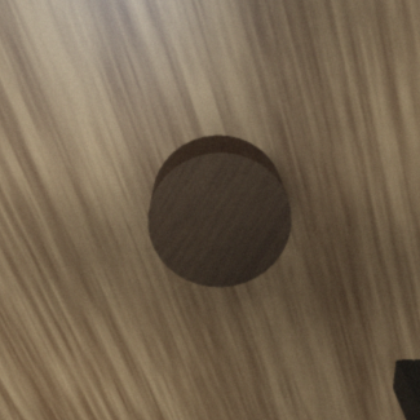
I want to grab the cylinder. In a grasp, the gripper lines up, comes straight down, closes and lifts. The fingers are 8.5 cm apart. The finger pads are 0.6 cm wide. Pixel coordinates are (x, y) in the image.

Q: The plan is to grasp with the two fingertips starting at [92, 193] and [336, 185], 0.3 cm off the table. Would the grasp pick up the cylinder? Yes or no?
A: Yes
